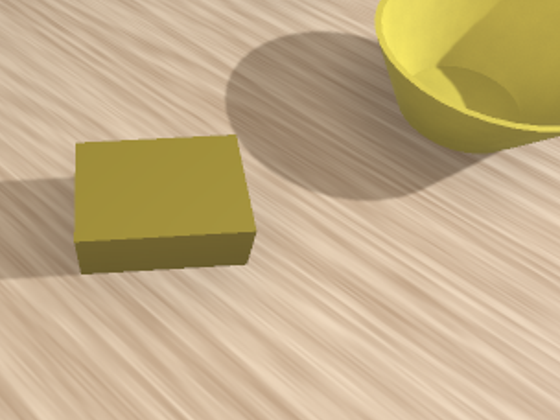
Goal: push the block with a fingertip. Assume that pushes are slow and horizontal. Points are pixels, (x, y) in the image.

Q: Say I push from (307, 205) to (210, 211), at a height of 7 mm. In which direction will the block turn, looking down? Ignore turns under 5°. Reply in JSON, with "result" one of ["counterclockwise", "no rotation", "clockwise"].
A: {"result": "no rotation"}

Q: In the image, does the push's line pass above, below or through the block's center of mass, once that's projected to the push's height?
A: Through it

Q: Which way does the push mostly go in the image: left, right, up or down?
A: left
